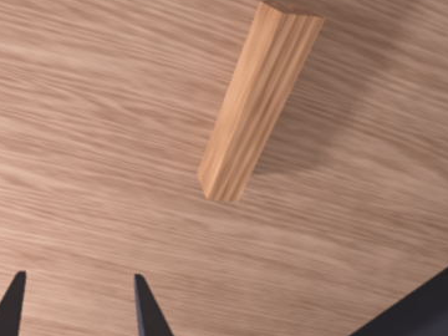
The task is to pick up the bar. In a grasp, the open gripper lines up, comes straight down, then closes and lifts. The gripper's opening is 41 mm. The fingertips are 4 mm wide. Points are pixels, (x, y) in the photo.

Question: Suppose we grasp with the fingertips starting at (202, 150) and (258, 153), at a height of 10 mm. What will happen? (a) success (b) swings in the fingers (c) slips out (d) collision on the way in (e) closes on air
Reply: a
